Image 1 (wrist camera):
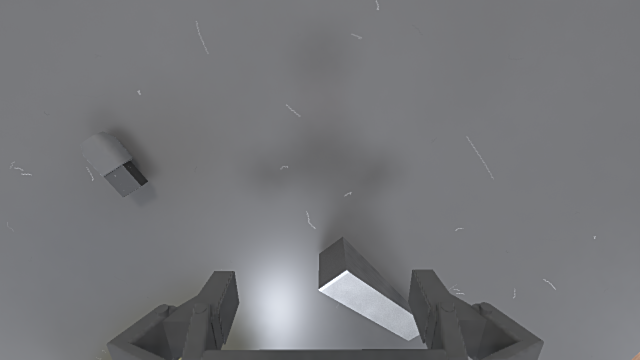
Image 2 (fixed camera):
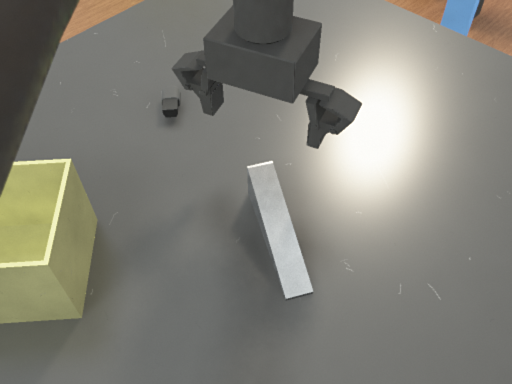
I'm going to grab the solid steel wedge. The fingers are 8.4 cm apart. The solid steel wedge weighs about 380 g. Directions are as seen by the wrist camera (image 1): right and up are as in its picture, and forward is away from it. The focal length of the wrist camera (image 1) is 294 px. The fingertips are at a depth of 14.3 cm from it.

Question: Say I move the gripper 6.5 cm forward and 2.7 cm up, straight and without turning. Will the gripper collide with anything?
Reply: Yes
